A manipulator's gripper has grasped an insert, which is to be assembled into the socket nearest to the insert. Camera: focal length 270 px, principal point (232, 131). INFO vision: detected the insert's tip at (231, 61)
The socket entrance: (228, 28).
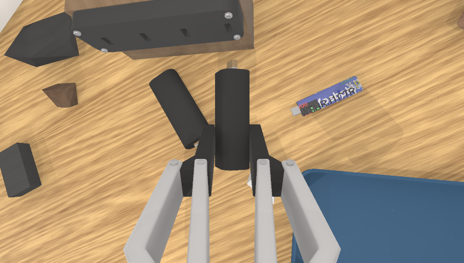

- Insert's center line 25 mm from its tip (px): (231, 96)
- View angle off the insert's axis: 77 deg
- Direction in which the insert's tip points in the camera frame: [0.00, -1.00, -0.02]
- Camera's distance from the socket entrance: 19.8 cm
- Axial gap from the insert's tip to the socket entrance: 1.9 cm
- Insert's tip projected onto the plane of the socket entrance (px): (231, 35)
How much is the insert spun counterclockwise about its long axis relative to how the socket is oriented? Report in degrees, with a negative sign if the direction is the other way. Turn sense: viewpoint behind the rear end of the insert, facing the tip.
-32
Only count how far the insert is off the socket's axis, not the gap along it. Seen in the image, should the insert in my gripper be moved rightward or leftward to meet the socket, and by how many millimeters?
Leftward, 2 mm
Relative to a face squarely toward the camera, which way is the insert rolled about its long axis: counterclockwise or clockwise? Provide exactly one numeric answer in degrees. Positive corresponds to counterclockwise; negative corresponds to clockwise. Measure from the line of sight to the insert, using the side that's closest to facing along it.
-20
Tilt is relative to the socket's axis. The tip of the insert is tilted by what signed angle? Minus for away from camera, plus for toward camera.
+9°
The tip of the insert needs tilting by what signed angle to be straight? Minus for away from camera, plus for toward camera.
-9°
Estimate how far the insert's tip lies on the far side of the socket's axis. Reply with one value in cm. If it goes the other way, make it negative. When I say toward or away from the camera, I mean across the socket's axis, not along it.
+1.1
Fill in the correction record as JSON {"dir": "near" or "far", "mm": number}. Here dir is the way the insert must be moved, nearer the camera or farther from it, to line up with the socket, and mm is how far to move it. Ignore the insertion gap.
{"dir": "near", "mm": 11}
